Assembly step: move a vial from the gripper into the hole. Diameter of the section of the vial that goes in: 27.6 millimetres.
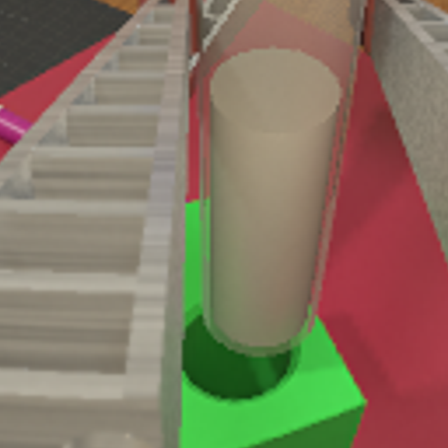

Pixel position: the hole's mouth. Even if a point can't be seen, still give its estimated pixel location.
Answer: (235, 346)
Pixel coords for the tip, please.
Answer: (259, 310)
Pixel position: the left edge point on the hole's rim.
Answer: (178, 343)
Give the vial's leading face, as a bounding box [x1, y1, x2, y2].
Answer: [208, 269, 310, 353]
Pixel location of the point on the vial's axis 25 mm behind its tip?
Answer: (264, 248)
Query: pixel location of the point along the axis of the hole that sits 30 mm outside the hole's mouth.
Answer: (237, 279)
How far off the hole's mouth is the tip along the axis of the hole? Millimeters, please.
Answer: 9.9 mm
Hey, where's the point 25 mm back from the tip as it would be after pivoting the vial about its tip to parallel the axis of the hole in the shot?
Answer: (264, 249)
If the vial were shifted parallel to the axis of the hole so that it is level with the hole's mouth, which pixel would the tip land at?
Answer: (257, 330)
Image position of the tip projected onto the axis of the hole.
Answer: (236, 326)
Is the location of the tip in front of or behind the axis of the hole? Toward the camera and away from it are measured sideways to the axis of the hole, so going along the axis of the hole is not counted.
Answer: Behind
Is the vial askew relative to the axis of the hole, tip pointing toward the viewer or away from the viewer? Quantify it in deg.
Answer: Toward, 0.7°
